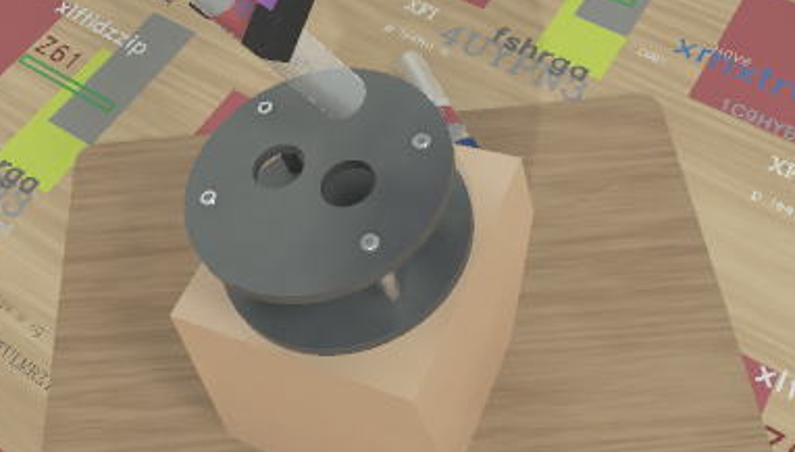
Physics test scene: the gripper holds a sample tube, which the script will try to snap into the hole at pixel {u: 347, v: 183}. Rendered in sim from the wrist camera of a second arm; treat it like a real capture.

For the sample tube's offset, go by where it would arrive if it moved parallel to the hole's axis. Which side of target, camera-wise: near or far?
Far.

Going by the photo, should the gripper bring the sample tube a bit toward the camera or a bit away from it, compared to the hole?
A bit toward the camera, 7.9 mm.

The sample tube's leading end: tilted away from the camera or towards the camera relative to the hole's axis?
towards

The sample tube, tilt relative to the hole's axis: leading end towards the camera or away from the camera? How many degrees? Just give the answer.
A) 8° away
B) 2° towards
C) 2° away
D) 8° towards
D

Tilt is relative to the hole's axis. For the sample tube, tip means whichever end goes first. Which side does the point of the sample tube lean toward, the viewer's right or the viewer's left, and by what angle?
The viewer's right, 22°

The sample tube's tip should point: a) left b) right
a

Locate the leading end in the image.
[348, 100]

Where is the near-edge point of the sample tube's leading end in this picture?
[353, 113]

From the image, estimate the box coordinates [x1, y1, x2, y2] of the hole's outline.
[320, 160, 375, 206]

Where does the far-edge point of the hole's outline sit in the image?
[339, 163]

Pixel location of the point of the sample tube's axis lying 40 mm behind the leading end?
[240, 8]

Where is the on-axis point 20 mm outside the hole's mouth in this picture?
[325, 135]

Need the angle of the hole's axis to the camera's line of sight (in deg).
40°

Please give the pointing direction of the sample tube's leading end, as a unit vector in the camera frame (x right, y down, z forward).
[0.63, 0.53, 0.57]

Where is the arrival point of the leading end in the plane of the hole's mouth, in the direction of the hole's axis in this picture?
[368, 148]
